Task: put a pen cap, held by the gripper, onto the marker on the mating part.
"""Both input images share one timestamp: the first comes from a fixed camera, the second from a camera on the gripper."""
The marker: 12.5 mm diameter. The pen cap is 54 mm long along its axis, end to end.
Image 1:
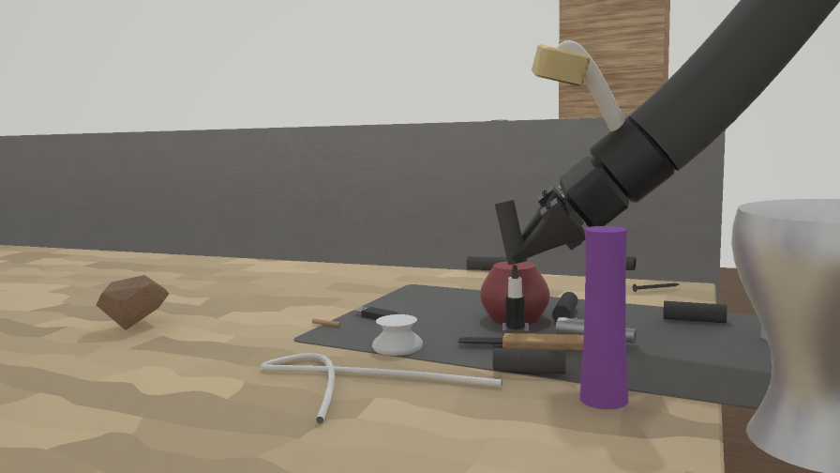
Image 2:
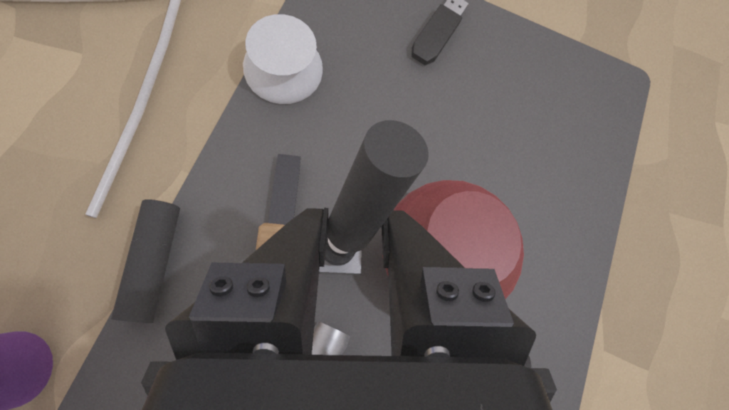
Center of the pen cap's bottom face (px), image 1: (517, 262)
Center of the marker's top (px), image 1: (514, 265)
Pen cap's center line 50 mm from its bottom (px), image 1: (505, 206)
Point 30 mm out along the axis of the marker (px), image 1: (514, 231)
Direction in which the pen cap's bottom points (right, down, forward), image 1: [0.22, 0.98, 0.02]
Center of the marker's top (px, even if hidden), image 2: (348, 225)
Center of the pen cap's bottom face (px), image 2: (349, 230)
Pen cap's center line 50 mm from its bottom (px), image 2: (392, 155)
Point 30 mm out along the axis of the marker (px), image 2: (358, 204)
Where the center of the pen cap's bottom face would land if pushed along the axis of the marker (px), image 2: (348, 231)
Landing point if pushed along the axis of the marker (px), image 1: (517, 265)

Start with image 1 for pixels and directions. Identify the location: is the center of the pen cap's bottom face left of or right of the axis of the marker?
Right

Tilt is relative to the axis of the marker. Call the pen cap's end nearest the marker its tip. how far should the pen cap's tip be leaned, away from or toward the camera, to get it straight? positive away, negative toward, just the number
+7°

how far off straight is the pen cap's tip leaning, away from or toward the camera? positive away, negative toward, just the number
-7°

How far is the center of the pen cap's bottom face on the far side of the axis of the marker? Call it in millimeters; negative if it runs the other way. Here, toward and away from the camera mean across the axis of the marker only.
0

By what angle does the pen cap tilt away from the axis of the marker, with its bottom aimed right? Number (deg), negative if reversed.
+12

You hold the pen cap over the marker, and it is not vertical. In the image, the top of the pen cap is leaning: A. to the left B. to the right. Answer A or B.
A

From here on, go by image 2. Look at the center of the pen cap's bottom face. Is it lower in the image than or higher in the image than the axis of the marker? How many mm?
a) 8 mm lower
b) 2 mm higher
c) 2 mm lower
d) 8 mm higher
c

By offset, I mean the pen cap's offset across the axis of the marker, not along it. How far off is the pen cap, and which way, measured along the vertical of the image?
2 mm toward the bottom
